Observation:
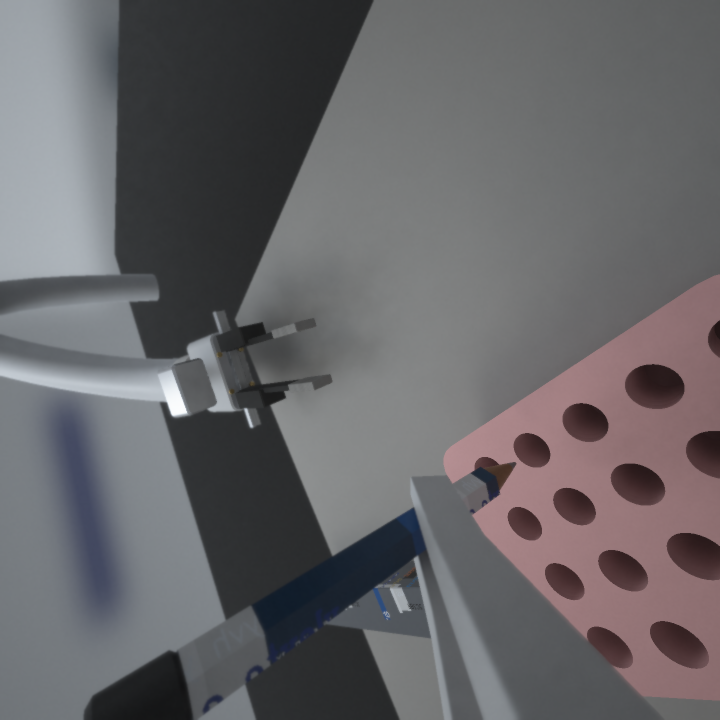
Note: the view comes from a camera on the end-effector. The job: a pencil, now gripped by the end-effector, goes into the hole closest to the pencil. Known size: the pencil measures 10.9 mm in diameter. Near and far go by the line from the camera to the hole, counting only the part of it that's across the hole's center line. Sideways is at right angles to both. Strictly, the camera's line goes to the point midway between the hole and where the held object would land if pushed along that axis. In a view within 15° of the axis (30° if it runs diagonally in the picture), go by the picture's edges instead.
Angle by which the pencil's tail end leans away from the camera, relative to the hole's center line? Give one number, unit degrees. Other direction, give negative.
1

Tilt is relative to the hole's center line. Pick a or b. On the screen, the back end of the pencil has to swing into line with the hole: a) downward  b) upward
a

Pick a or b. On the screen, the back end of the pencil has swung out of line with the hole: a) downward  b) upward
b

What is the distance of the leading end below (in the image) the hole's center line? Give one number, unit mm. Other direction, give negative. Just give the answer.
0.0

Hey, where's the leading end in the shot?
(514, 463)

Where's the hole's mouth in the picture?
(531, 450)

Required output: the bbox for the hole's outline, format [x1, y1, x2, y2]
[513, 433, 550, 467]

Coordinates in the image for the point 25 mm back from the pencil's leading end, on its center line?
(475, 489)

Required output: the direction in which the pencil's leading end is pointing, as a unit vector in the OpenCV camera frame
[0.77, -0.14, 0.62]

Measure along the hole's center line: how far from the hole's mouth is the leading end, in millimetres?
14.2 mm

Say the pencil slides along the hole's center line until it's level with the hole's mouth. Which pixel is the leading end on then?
(531, 450)

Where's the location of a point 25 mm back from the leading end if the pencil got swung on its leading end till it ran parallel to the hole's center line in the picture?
(479, 492)
